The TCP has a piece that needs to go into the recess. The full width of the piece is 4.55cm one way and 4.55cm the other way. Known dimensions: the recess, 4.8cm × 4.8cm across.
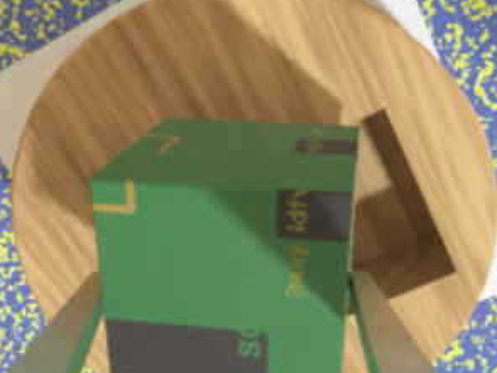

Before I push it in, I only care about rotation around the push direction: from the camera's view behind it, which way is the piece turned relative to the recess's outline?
Clockwise
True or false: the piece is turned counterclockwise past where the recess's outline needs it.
False
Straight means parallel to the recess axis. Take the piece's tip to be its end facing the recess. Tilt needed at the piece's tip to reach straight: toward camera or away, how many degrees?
Toward, 1.7°
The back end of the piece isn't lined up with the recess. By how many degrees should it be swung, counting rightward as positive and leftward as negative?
+6.6°
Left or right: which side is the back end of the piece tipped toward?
Left
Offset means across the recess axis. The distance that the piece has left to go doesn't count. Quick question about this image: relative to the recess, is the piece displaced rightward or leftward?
It's displaced leftward.
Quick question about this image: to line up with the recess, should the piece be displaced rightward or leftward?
It should be displaced rightward.
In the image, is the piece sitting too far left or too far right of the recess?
Left
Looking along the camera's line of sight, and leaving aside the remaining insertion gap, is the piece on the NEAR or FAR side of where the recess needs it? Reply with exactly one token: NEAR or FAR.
NEAR
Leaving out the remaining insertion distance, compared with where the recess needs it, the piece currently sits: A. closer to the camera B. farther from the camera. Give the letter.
A
